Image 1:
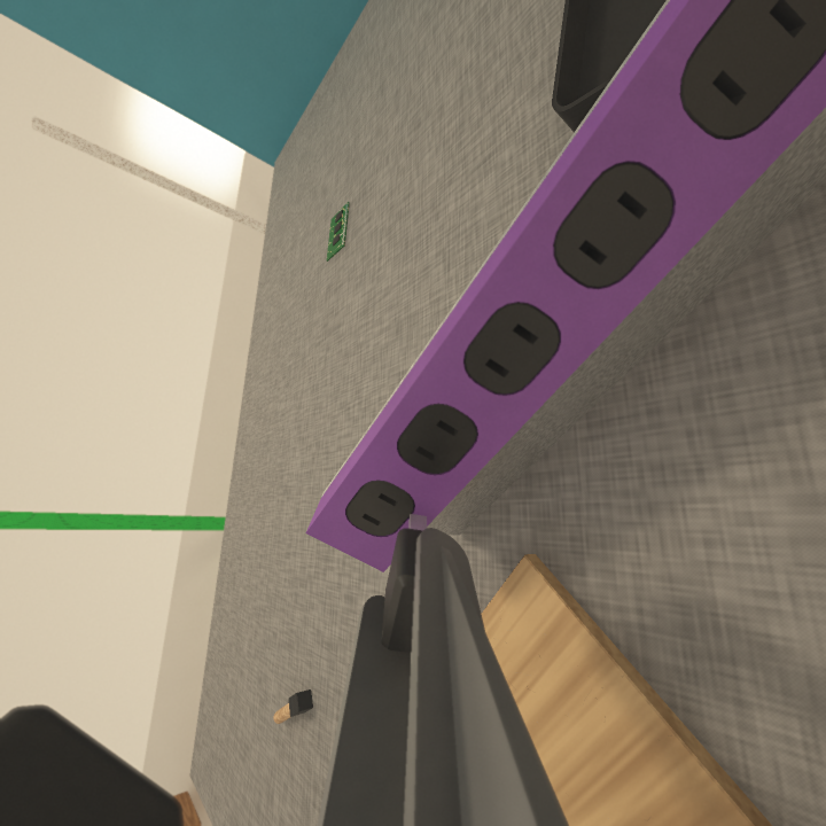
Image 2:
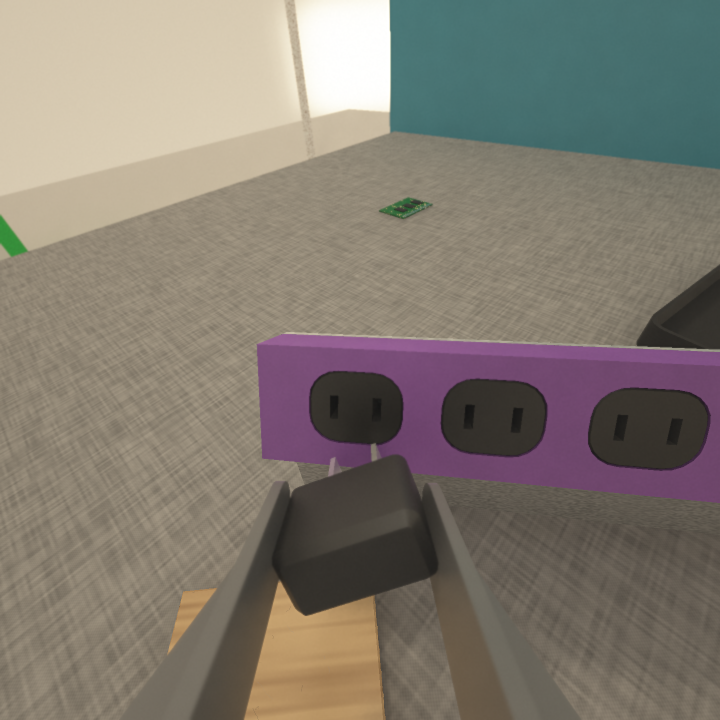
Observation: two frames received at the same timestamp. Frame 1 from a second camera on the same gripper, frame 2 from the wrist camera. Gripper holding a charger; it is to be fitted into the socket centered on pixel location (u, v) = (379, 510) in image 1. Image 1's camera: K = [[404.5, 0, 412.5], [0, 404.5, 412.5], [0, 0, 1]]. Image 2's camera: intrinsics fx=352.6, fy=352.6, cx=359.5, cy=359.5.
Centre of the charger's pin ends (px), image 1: [414, 529]
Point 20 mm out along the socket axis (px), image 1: [369, 551]
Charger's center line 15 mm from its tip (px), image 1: [414, 557]
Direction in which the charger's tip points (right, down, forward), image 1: [0.00, -0.39, 0.92]
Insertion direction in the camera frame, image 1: [0.10, -0.49, 0.86]
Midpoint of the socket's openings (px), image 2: [355, 408]
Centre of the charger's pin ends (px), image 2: [356, 459]
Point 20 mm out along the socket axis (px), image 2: [341, 438]
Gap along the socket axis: 1.3 mm
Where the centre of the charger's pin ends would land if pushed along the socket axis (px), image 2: [357, 457]
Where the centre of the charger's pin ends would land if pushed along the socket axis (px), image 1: [415, 526]
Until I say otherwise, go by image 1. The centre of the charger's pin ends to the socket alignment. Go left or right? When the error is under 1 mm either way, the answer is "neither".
Left
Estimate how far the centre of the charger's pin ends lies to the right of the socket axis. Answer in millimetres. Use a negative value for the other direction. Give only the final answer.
14.5
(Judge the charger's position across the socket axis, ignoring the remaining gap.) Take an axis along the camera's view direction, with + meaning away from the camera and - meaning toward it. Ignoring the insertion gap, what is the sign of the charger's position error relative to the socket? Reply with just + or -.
+
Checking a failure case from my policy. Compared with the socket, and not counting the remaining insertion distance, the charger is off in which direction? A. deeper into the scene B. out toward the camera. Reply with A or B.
A
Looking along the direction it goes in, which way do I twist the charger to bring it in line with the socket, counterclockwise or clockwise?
Twist it 22° clockwise.
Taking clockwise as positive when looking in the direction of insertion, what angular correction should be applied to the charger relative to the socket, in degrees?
22°
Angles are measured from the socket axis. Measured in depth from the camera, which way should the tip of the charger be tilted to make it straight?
Toward the camera
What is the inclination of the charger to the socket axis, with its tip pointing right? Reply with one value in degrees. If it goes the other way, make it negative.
-4
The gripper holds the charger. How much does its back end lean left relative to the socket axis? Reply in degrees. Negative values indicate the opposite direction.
-4
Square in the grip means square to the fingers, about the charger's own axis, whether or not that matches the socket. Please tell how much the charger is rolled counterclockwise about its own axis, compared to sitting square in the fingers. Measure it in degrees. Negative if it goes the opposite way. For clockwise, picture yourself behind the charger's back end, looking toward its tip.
22
